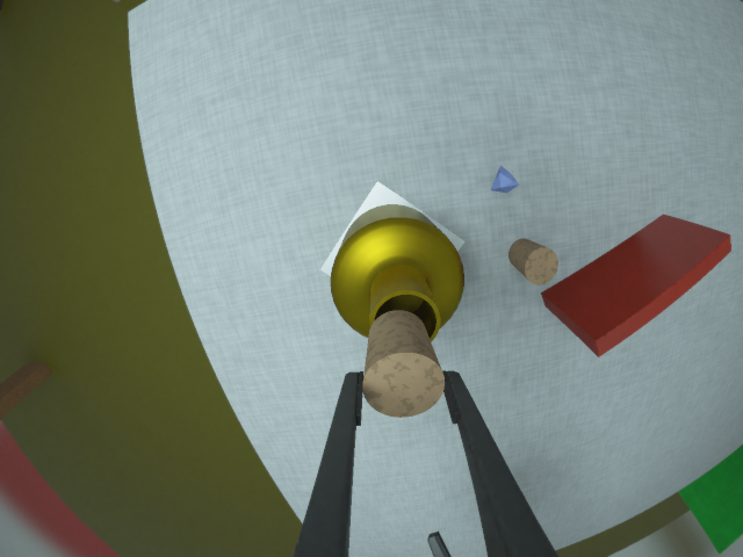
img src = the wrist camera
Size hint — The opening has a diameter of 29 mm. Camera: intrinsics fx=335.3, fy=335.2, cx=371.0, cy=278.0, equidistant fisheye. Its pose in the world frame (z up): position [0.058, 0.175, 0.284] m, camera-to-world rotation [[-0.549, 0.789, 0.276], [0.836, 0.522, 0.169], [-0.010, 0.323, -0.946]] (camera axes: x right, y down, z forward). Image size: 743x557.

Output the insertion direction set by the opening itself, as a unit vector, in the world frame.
[0.00, 0.00, -1.00]

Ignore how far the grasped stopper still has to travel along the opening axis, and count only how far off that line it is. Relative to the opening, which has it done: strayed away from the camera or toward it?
away

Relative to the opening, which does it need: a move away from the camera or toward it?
toward

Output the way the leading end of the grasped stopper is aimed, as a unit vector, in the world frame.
[0.00, 0.00, -1.00]

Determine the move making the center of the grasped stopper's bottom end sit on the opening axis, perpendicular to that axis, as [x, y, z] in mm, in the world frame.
[-6.7, -0.2, 0.0]

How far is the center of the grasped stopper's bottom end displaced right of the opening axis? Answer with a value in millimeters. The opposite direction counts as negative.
-4.4

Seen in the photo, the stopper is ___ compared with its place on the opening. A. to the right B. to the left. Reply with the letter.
B
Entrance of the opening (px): (405, 323)
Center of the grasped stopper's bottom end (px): (397, 336)
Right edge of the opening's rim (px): (436, 318)
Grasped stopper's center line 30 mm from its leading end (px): (402, 373)
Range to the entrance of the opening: 15.5 cm
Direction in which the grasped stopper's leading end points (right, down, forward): [0.01, -0.32, 0.95]
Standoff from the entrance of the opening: 1.9 mm
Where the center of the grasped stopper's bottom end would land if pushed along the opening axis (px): (397, 334)
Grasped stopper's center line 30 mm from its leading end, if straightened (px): (402, 373)
